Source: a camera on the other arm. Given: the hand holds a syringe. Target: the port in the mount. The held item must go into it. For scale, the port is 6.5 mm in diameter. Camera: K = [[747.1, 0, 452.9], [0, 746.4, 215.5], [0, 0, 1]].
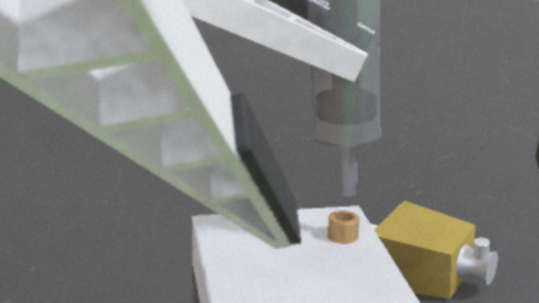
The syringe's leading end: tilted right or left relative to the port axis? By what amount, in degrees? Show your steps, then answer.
Leading end at (349, 193)
50 mm back along its center line: (344, 43)
If it were straight, that would be at (360, 44)
The difference has a component of 15.7 px left
At about 3.35 px/mm, that's 15.7 / 3.35 = 4.7 mm
Its rear end leans asin(4.7 / 50) = 5° that way, so its leading end points right
So: 5° right
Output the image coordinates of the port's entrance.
(344, 216)
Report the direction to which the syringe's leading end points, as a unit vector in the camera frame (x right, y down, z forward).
[-0.03, 0.89, 0.45]
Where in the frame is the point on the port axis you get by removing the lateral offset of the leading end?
(345, 194)
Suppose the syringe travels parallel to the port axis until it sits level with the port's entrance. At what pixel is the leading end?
(347, 215)
